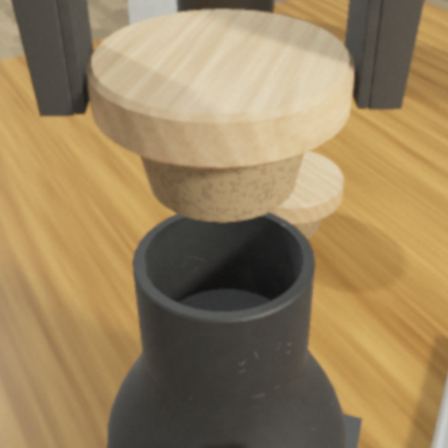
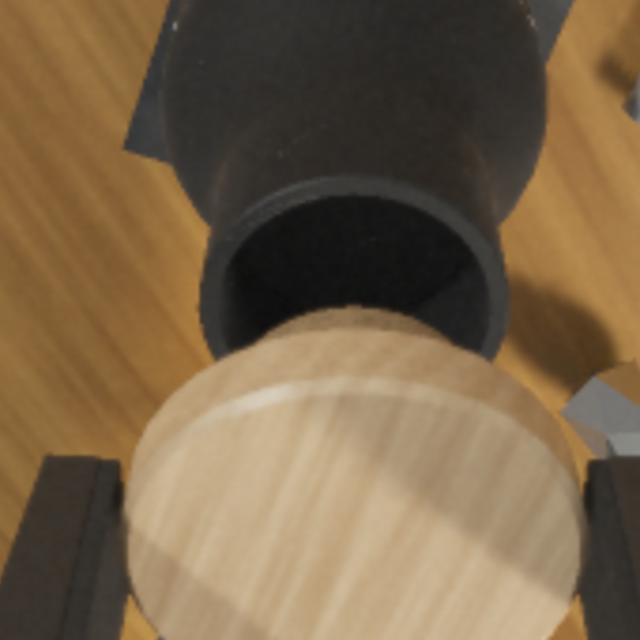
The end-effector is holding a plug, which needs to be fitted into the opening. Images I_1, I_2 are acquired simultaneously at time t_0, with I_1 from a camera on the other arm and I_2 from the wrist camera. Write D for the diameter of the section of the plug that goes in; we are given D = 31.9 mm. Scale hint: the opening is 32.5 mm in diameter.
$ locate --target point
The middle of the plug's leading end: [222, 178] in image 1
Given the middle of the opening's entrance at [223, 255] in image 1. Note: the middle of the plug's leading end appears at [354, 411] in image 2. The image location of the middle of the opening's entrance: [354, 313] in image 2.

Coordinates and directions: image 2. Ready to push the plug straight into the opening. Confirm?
Yes. It's lined up and straight, so slide it straight in.
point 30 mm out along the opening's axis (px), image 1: [221, 126]
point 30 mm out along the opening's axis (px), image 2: [354, 475]
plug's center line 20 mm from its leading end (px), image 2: [353, 535]
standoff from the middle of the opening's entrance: 19.0 mm
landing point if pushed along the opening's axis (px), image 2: [354, 314]
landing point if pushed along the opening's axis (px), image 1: [223, 256]
